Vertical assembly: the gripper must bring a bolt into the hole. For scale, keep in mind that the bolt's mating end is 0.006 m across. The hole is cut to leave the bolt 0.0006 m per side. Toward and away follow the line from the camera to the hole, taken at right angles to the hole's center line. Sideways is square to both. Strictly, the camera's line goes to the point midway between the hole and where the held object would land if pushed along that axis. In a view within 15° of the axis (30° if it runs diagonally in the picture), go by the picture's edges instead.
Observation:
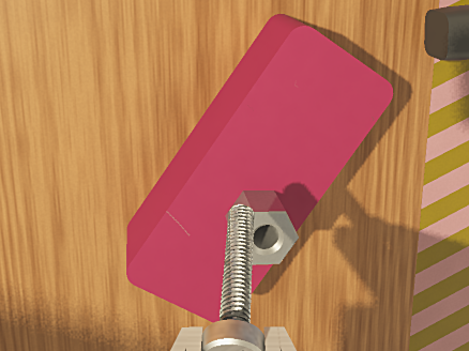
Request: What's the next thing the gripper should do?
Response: Swing the bolt's tail end 20° right and 13° closer to the camera, pivoting on its tip. Move the bolt 0.003 m right and 0.019 m farther from the camera. Then push it straight in.

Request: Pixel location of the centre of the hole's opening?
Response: (266, 239)

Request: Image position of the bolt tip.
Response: (241, 212)

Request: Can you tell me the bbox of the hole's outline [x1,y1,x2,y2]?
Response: [253, 227, 280, 251]

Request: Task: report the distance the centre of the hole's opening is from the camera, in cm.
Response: 14.9 cm

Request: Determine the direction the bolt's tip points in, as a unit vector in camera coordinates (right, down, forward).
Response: [0.07, -0.53, 0.85]

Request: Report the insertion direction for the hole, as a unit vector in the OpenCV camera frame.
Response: [-0.18, -0.23, 0.96]

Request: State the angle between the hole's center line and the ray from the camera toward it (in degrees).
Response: 35°

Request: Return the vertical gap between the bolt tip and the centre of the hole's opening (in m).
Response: 0.014 m

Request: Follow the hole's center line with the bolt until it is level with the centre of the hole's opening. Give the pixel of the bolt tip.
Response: (230, 185)

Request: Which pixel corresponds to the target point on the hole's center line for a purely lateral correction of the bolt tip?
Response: (281, 270)

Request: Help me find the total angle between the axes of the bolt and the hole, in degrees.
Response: 23°
